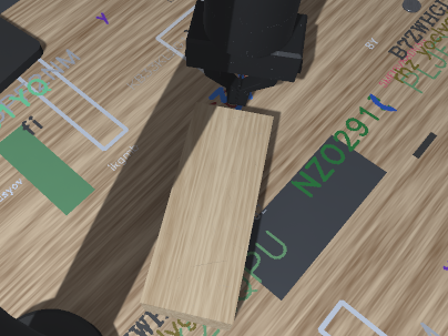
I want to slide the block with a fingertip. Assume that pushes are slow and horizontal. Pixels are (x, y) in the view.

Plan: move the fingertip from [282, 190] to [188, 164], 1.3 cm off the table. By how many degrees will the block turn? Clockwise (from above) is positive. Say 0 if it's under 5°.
-43
